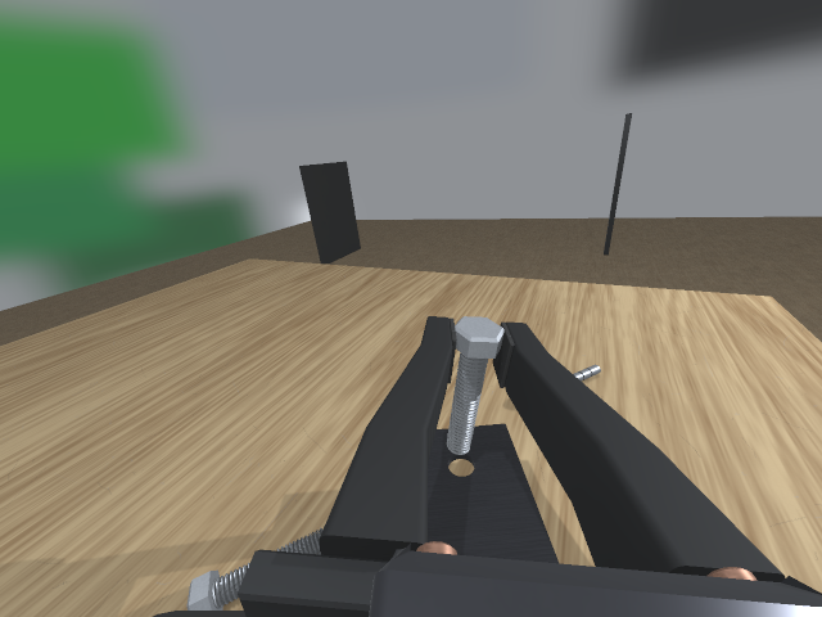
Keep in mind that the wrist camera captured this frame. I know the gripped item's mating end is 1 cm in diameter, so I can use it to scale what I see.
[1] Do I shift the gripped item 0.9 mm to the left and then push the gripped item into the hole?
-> No. That move goes the wrong way. Swing the gripped item's tail end 9.0 deg to the left, pivoting on its tip. Move the gripped item 0.9 mm to the right. Then slide it straight in.
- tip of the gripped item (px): (458, 445)
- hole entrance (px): (461, 464)
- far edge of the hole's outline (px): (460, 453)
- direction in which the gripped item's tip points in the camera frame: [-0.06, 0.89, 0.45]
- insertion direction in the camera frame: [0.10, 0.90, 0.42]
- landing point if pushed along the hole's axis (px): (459, 464)
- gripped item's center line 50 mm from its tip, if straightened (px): (453, 341)
